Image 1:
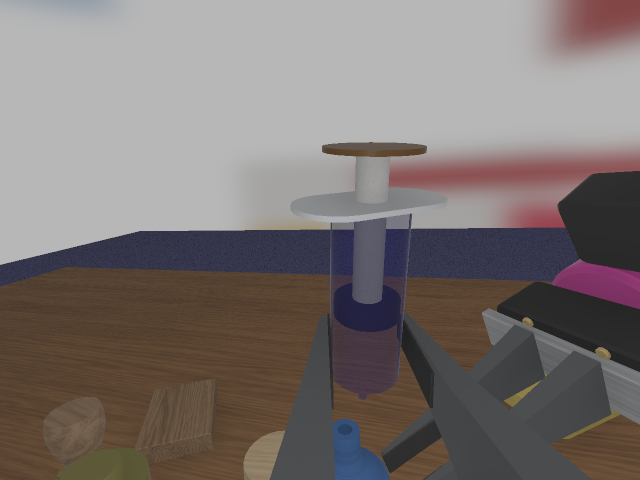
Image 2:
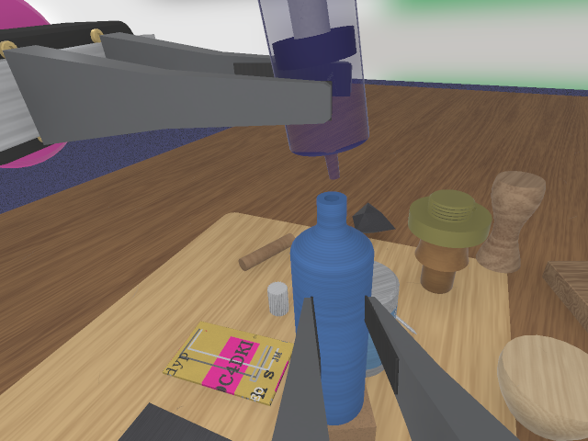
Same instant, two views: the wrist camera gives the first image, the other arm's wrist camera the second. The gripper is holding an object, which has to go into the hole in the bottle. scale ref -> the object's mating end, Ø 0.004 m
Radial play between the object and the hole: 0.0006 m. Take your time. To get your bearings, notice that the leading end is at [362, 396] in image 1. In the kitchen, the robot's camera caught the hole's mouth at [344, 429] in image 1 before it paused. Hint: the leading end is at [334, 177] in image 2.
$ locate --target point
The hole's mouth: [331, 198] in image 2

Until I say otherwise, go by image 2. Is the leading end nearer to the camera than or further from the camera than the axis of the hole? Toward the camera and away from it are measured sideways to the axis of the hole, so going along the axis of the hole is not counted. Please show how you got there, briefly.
Image 2: leading end at [334, 177], hole at [331, 198]
Image 1: leading end at [362, 396], hole at [344, 429]
Let g be the gap along the axis, d the offset away from image 2's camera, and s the offset to the right in image 2
s ≈ 0.9 mm
In image 2 it looks 6.4 mm out along the axis: 0.89 g + 0.45 d = 6.4
In image 1 it looks 6.9 mm across the axis (right is positive): -0.97 d - 0.25 s = 6.9
Solving: g = 10.9 mm, d = -7.3 mm
Final answer: nearer
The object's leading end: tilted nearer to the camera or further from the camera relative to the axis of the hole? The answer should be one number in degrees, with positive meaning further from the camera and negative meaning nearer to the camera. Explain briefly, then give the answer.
Leading end at [334, 177]
30 mm back along its center line: [318, 75]
If it were straight, that would be at [335, 73]
The difference has a component of 0.4 px nearer to the camera
At about 0.58 px/mm, that's 0.4 / 0.58 = 0.7 mm
Its top leans asin(0.7 / 30) = 1° that way, so its leading end points further from the camera
Final answer: 1
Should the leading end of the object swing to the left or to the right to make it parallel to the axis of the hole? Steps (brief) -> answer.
Leading end at [334, 177]
30 mm back along its center line: [318, 75]
If it were straight, that would be at [335, 73]
The difference has a component of 16.3 px to the left
At about 3.76 px/mm, that's 16.3 / 3.76 = 4.3 mm
Its top leans asin(4.3 / 30) = 8° that way, so its leading end points to the right
Final answer: left
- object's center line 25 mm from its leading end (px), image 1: [365, 336]
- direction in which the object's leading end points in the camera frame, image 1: [0.01, 0.94, 0.33]
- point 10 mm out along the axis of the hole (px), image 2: [331, 170]
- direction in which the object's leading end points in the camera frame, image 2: [0.20, 0.85, 0.50]
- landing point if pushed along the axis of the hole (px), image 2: [334, 208]
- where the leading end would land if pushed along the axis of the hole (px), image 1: [363, 423]
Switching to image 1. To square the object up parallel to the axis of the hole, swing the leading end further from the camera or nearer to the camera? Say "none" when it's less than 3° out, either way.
nearer
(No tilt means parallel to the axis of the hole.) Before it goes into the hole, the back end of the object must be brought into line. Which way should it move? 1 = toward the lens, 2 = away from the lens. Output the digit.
2
